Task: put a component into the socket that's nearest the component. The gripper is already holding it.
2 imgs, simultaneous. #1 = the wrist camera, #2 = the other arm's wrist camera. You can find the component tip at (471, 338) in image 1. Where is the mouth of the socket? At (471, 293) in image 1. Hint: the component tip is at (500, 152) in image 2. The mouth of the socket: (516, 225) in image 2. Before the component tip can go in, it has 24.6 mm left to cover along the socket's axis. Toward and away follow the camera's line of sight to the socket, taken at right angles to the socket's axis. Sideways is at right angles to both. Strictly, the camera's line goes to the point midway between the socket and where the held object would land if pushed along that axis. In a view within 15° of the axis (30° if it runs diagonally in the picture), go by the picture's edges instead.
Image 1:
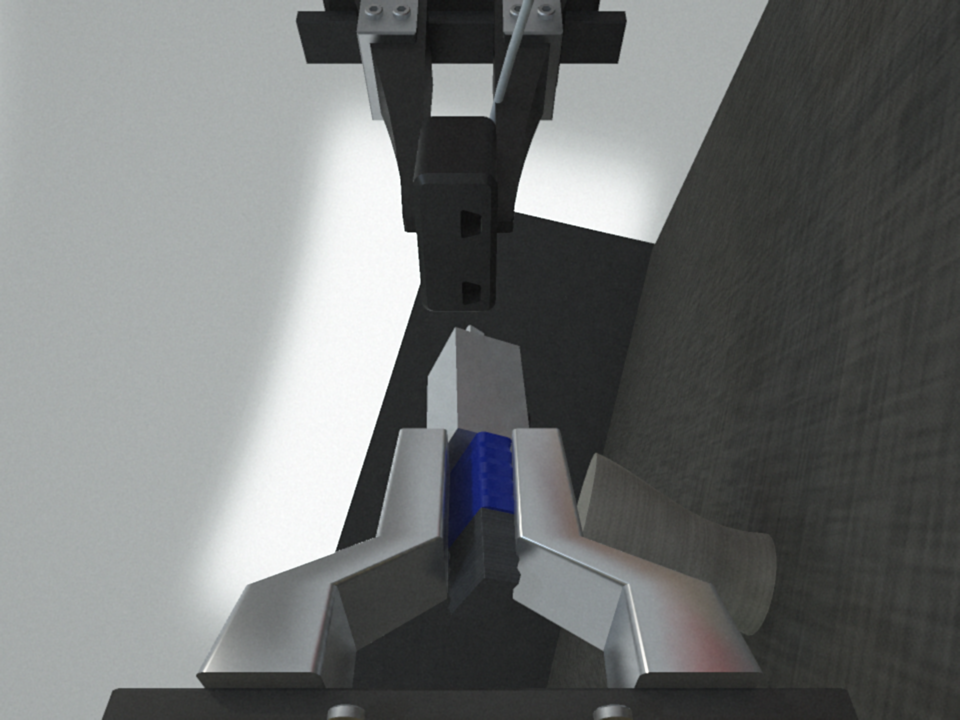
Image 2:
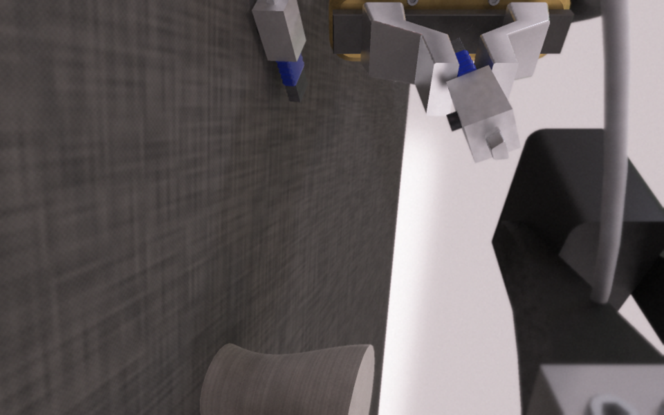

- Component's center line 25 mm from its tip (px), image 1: (475, 421)
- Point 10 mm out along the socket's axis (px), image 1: (471, 318)
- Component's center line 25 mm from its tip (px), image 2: (479, 107)
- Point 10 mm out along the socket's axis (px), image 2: (507, 201)
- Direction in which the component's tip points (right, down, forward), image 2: [0.04, 0.70, -0.71]
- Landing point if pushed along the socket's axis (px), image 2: (522, 208)
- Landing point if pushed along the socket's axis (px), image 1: (472, 273)
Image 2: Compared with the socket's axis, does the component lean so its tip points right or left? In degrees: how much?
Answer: 2.1° right
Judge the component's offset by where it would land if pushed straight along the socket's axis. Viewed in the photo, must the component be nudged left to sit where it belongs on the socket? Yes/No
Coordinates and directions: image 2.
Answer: Yes
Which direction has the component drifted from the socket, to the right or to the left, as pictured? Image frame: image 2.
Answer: It has drifted to the right.
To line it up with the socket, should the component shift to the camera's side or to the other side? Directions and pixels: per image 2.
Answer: the other side
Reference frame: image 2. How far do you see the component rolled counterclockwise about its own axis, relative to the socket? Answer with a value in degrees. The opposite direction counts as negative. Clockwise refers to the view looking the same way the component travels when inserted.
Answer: -23.8
